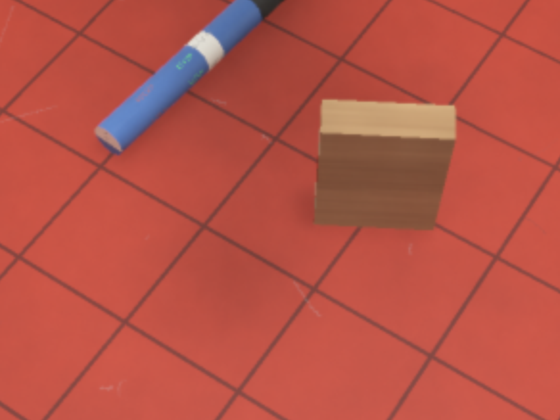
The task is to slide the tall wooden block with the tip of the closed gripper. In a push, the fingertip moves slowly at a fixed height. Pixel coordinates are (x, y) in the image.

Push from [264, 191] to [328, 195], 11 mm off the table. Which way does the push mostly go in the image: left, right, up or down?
right

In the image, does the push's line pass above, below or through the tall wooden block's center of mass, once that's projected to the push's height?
Through it

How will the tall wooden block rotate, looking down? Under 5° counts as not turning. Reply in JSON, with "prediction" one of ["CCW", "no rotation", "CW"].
{"prediction": "no rotation"}
